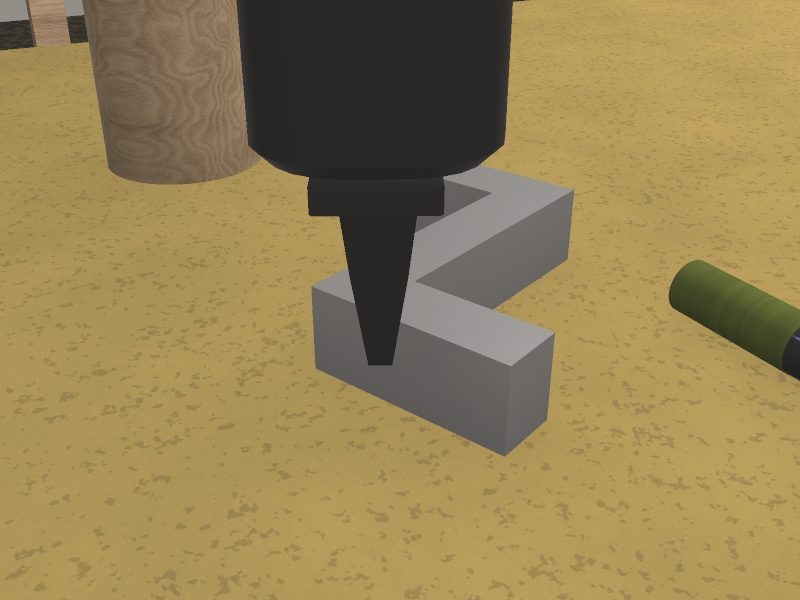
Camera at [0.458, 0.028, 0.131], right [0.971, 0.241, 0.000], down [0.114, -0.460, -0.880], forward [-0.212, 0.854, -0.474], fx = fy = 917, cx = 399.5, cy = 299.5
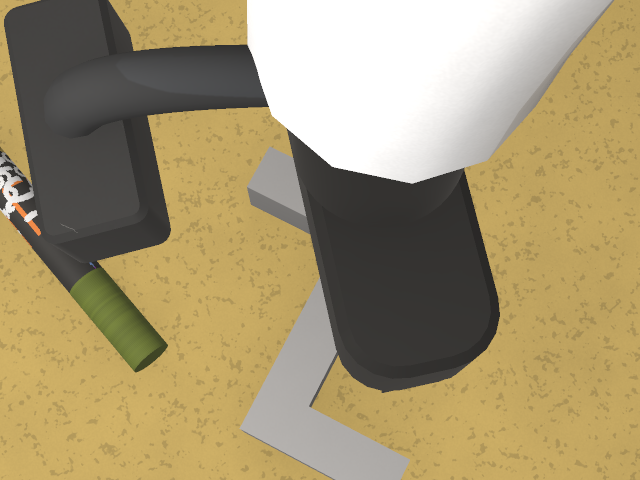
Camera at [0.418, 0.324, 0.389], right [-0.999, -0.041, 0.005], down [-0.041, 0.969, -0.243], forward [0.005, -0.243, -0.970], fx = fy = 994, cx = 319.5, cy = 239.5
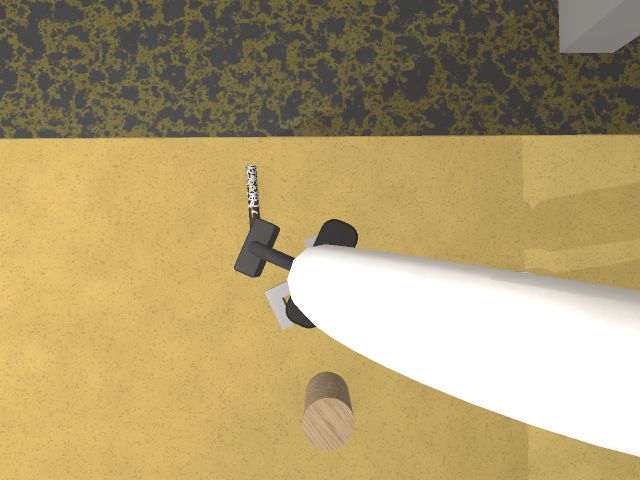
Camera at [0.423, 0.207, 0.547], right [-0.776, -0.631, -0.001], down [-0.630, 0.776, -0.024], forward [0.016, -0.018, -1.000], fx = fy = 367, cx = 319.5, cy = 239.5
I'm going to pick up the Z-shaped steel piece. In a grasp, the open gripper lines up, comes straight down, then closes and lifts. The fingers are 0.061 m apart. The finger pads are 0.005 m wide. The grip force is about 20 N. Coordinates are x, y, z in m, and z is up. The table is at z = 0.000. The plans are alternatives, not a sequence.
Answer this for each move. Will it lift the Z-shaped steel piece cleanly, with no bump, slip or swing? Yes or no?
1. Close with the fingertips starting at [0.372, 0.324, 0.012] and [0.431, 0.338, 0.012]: No
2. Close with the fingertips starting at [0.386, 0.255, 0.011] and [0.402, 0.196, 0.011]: No
